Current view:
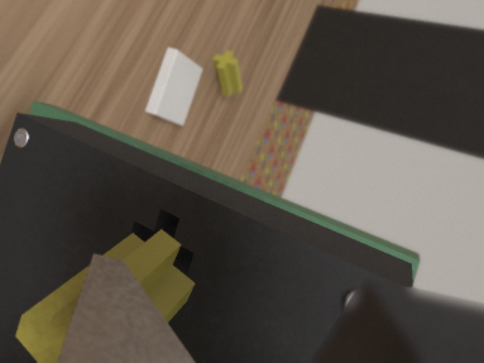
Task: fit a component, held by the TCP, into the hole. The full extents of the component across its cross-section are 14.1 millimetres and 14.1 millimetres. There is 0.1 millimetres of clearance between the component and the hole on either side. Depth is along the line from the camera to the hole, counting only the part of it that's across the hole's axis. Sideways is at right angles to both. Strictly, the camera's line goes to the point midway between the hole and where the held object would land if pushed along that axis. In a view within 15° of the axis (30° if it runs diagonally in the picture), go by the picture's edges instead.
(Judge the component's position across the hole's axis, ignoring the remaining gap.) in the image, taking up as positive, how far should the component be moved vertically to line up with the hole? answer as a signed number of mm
+3.1 mm
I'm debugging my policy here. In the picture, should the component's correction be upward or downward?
Upward
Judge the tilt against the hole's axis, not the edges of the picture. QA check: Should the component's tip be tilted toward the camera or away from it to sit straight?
The tip should be tilted 13° away from the camera.
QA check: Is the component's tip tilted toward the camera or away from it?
The tip is tilted 13° toward the camera.
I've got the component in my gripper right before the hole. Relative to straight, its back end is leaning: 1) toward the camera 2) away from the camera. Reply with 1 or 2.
2
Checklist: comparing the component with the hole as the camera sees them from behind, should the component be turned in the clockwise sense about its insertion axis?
No
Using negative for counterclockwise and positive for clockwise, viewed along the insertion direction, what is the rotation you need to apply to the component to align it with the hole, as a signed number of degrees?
-12°
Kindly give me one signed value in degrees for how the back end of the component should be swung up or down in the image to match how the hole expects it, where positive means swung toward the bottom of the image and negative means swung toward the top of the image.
-14°
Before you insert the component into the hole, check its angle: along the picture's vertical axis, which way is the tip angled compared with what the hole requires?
Up
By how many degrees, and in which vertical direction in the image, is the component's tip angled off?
14° up
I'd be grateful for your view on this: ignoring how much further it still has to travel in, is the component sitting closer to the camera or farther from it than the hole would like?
closer
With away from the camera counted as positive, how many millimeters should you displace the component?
3.1 mm
